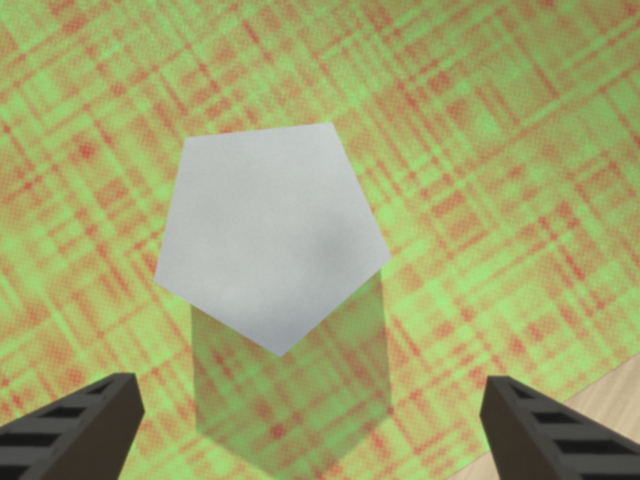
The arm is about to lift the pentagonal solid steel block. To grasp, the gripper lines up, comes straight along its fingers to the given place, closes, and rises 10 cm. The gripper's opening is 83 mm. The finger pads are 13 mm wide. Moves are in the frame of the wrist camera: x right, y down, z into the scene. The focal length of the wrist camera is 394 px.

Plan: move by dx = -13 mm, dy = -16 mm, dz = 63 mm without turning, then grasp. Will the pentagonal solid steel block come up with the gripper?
No

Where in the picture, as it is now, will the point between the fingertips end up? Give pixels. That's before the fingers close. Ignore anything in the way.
(280, 293)

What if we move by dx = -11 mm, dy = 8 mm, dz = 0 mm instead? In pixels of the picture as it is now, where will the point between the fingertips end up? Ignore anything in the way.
(266, 426)

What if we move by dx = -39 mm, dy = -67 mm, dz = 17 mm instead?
(173, 134)

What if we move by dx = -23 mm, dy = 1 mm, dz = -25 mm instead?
(179, 456)

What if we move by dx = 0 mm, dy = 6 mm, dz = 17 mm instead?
(311, 392)

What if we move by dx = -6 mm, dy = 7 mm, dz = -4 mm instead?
(281, 432)

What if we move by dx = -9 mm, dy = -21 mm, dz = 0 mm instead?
(271, 308)

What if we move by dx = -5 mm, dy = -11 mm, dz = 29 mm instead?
(297, 323)
